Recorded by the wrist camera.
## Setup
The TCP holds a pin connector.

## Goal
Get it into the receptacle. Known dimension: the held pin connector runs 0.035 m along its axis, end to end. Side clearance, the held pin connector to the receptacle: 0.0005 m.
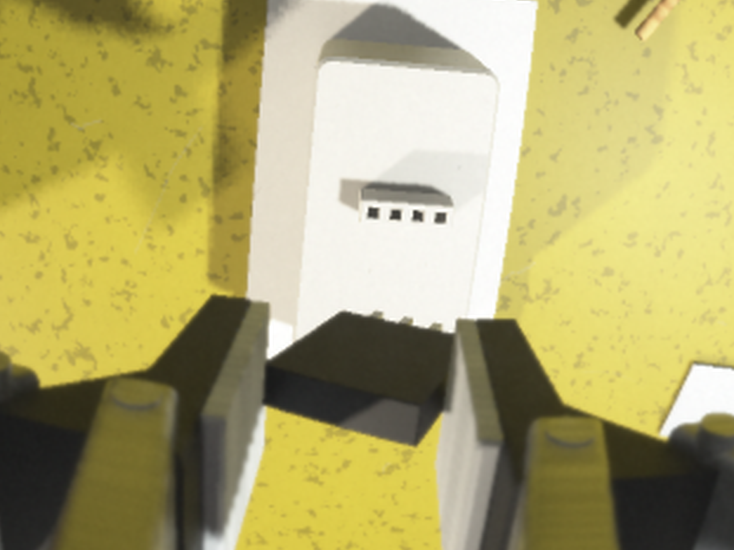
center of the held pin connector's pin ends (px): (422, 324)
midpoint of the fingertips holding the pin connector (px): (356, 387)
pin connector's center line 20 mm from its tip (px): (380, 365)
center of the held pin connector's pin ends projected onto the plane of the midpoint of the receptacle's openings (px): (402, 219)
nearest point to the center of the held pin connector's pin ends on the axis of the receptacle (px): (429, 319)
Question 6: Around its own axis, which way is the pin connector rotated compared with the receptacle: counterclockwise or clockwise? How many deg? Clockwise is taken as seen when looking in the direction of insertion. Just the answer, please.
1° counterclockwise
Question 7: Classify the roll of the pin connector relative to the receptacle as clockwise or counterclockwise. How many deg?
1° counterclockwise
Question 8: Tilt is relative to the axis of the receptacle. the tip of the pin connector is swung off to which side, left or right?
right
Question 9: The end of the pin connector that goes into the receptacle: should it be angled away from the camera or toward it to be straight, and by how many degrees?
Toward the camera, 14°
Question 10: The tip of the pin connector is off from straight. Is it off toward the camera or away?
away
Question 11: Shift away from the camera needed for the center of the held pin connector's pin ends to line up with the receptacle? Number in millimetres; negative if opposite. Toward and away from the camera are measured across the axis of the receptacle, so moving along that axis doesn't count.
-1
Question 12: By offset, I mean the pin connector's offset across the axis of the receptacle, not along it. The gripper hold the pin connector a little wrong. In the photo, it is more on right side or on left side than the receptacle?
Left side
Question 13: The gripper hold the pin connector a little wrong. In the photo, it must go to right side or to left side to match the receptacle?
Right side
